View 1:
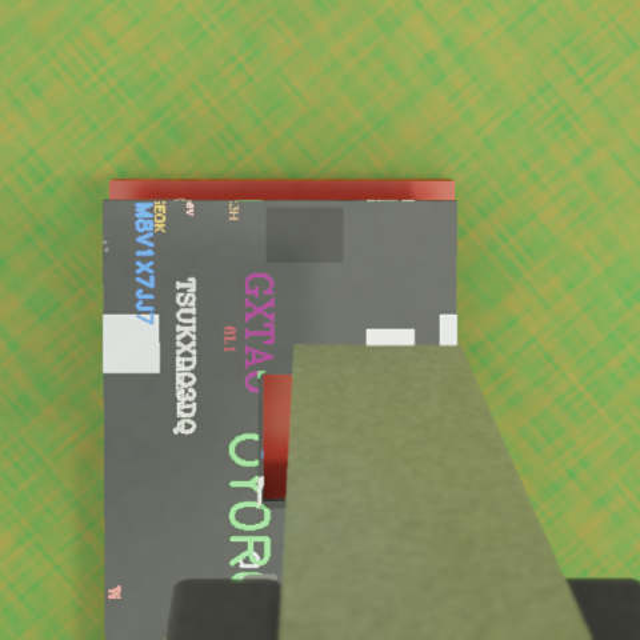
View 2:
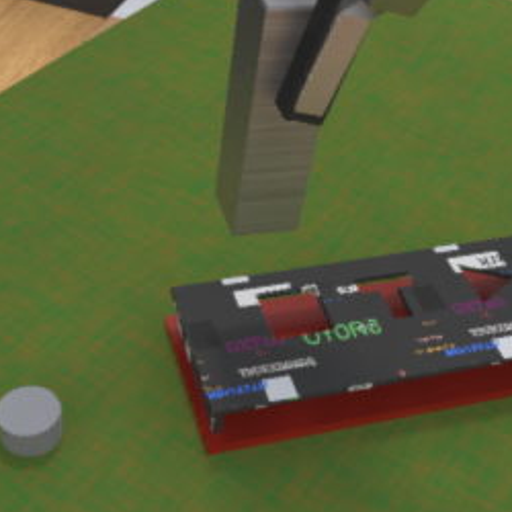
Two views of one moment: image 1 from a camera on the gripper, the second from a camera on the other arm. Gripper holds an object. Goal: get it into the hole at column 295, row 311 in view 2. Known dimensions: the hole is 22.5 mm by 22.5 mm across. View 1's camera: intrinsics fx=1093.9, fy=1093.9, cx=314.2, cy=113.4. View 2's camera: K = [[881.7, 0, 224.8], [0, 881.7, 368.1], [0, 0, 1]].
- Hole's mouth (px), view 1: [327, 439]
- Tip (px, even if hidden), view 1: [376, 423]
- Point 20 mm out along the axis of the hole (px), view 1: [330, 483]
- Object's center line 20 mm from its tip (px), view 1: [386, 488]
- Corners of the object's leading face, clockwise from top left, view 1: [298, 347], [454, 347], [452, 497], [298, 497]
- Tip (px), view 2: [255, 213]
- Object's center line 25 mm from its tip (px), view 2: [266, 149]
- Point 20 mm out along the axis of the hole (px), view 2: [301, 271]
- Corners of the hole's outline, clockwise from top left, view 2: [257, 295], [313, 286], [334, 328], [275, 338]
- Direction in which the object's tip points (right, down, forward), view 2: [-0.11, 0.67, 0.74]
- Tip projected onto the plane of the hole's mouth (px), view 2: [245, 308]
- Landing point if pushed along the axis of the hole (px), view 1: [359, 341]
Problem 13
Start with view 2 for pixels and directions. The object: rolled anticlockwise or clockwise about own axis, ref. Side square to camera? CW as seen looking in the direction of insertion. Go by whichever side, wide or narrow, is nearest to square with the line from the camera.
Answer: Anticlockwise
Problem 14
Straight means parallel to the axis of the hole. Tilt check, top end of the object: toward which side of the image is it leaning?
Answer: Right
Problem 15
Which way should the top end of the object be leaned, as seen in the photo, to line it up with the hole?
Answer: Left
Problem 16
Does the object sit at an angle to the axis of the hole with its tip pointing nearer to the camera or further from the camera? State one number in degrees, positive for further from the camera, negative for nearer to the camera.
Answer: -0.9
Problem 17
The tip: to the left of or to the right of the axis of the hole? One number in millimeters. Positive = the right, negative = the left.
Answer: -18.1
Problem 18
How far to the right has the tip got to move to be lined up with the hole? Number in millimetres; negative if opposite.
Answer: 18.1
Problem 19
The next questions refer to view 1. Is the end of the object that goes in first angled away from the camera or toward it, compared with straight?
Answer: toward
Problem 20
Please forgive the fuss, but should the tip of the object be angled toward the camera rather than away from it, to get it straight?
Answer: No
